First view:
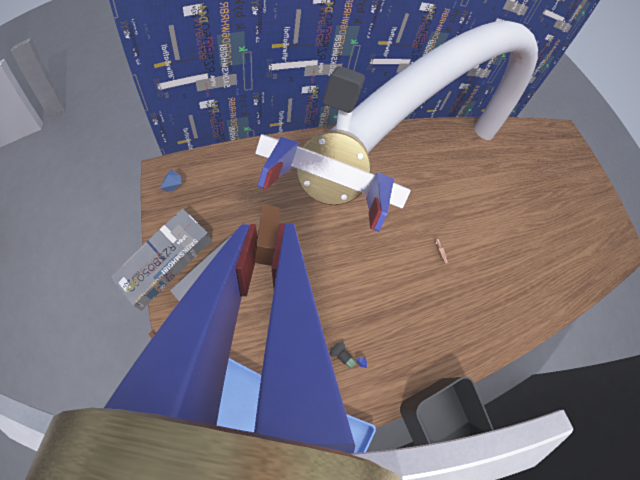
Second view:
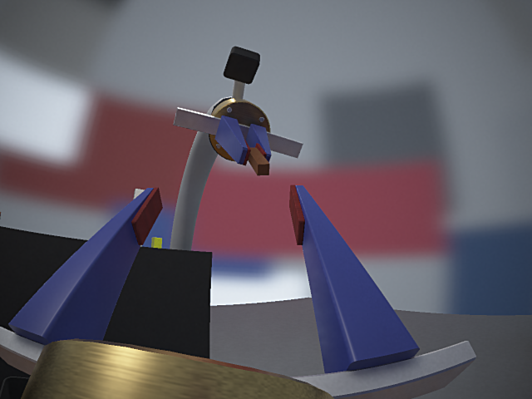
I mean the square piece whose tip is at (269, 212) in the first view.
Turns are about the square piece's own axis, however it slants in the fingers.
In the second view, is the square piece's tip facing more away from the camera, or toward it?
toward
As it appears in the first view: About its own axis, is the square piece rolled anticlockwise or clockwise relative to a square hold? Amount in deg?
16 degrees clockwise
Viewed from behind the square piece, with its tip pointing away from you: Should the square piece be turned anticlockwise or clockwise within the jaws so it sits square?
anticlockwise
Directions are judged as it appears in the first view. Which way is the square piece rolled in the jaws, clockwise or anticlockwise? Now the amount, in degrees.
16 degrees clockwise
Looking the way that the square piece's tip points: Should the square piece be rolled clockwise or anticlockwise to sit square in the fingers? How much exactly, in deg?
16 degrees anticlockwise
